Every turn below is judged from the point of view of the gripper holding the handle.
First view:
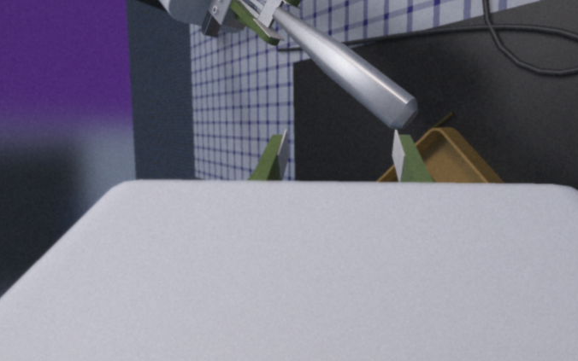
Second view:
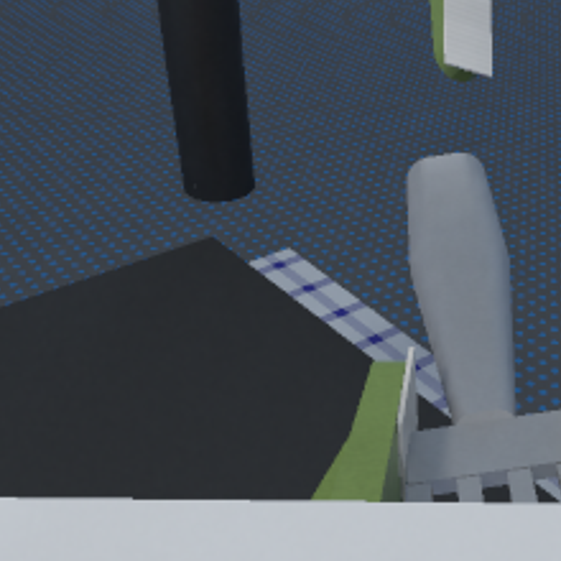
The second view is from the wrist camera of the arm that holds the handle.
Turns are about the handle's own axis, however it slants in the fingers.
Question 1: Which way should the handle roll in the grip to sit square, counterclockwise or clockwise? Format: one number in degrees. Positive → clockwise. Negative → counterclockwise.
7
